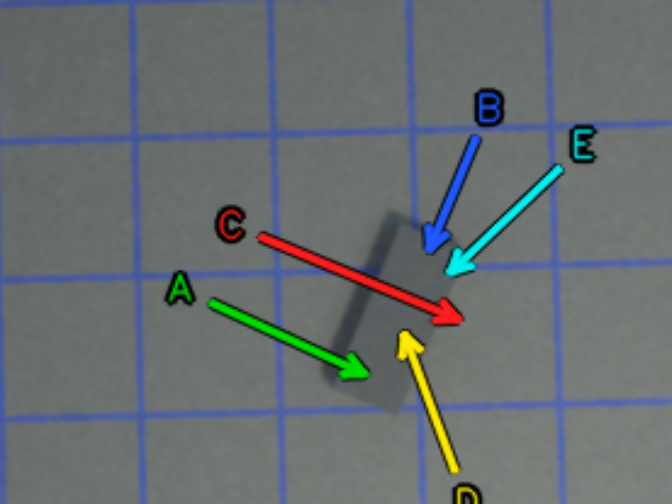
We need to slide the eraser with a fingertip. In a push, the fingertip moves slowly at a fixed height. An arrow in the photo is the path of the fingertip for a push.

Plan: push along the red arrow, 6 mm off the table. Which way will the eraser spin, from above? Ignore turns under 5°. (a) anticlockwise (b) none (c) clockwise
c
